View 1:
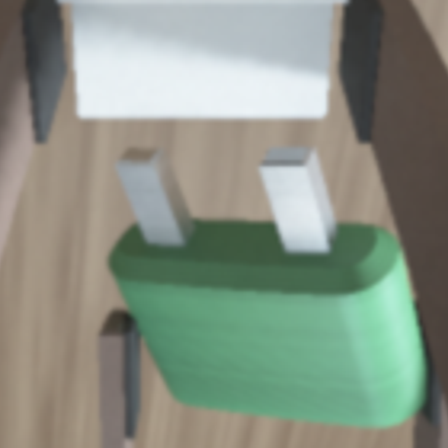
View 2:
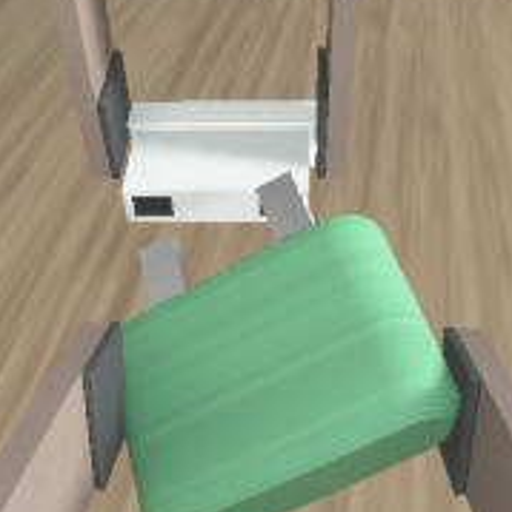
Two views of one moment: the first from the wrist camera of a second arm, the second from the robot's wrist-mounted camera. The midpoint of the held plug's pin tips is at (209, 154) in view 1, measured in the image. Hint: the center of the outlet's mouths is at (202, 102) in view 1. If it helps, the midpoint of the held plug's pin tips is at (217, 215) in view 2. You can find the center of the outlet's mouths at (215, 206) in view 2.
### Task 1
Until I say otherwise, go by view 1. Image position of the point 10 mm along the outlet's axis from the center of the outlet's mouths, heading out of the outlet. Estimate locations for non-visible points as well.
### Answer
(202, 164)
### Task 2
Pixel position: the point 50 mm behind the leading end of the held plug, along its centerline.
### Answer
(294, 390)
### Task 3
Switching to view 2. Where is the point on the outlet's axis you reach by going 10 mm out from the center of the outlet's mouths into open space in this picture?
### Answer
(211, 247)
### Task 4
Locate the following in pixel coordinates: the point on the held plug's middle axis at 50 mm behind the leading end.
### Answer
(304, 484)
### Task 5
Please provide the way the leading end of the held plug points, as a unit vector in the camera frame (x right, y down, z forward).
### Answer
[-0.27, -0.76, 0.58]
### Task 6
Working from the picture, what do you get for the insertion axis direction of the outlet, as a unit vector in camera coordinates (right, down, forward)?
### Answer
[0.01, -0.79, 0.61]
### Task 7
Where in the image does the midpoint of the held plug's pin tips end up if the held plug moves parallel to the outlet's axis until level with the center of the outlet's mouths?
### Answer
(219, 191)
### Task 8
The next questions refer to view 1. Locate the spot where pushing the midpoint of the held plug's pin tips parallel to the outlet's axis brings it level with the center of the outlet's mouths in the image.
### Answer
(209, 115)
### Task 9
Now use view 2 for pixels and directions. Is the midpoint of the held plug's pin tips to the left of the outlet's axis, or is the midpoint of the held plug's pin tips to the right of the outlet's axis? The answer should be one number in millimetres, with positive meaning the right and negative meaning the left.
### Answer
0.4
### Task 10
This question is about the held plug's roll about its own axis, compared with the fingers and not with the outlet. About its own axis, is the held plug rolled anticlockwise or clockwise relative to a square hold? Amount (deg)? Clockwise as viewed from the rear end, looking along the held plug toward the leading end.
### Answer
Anticlockwise, 24°
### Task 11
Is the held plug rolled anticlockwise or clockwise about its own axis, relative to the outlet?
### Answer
Anticlockwise
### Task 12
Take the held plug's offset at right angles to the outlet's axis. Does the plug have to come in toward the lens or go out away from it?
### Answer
out
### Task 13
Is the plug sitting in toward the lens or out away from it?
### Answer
in
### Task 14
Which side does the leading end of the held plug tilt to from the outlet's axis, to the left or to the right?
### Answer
Left
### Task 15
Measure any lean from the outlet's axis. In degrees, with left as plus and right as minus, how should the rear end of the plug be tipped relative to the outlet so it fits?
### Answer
+16°
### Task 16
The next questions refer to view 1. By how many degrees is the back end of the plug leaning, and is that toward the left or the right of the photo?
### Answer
16°, toward the right.
